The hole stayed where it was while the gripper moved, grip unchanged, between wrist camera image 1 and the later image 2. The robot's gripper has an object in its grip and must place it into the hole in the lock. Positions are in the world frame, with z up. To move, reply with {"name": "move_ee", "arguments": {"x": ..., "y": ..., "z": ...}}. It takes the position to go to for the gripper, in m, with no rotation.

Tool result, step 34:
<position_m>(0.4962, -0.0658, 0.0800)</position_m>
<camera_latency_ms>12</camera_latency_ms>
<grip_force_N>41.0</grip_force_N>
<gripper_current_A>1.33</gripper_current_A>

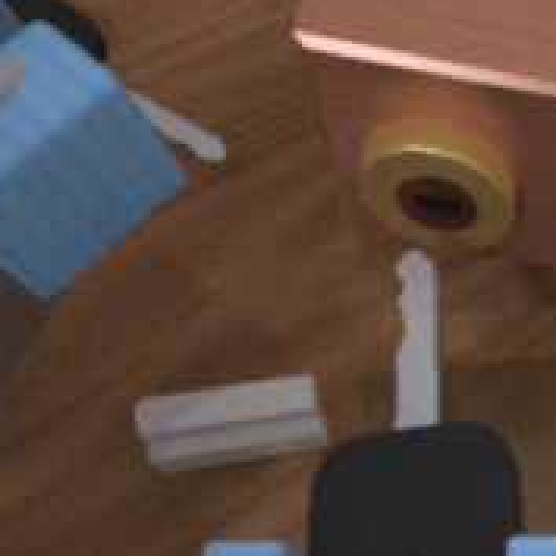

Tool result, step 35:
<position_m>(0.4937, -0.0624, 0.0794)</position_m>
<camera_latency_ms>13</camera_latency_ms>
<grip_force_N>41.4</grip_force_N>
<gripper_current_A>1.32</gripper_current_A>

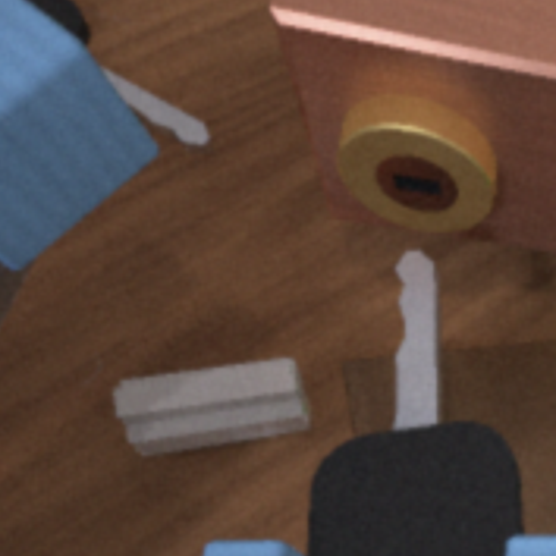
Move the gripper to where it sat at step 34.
{"name": "move_ee", "arguments": {"x": 0.4962, "y": -0.0658, "z": 0.0800}}
